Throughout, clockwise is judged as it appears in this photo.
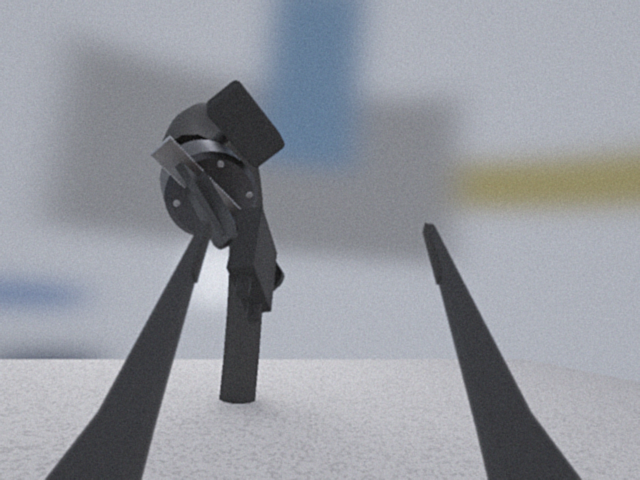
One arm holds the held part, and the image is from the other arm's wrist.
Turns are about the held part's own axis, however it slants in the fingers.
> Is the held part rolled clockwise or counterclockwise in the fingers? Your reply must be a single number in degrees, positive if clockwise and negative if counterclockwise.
24
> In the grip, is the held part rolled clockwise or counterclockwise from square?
Clockwise
